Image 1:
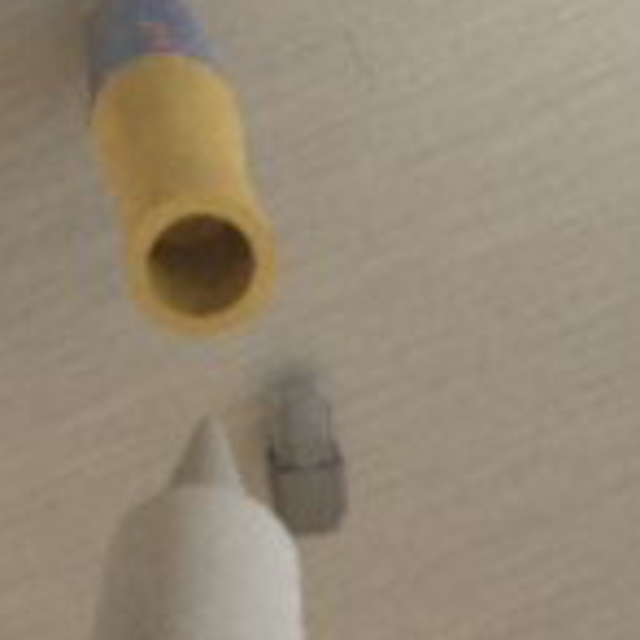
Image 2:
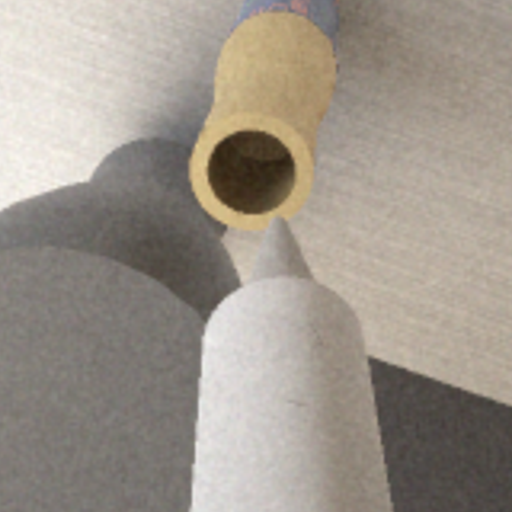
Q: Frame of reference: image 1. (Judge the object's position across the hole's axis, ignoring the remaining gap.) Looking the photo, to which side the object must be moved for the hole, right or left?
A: Right
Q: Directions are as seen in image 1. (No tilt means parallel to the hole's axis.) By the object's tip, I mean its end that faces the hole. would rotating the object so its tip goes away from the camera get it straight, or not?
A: no
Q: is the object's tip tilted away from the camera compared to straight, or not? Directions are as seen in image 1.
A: yes
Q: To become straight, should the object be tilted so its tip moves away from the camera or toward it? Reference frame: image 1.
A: It should be tilted so its tip moves toward the camera.
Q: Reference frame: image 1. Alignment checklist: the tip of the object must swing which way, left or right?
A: left
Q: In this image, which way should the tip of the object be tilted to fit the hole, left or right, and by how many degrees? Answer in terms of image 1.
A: Left, 7 degrees
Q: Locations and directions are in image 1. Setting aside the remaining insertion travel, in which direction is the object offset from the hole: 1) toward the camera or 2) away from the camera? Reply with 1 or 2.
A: 2
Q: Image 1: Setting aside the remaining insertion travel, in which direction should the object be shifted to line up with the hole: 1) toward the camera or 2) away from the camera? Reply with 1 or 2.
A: 1
